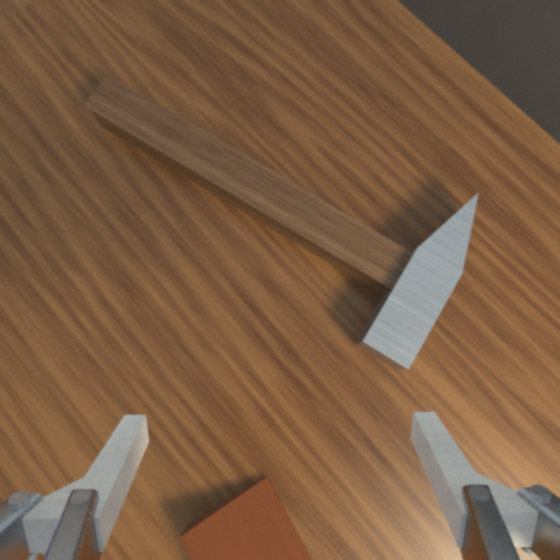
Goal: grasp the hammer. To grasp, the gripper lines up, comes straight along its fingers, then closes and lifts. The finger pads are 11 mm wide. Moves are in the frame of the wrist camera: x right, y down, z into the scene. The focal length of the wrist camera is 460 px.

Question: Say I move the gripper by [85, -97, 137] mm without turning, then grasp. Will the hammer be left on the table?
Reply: Yes

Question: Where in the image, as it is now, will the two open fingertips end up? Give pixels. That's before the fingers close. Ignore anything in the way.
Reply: [346, 202] and [485, 201]

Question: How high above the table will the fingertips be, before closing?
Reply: 42 mm
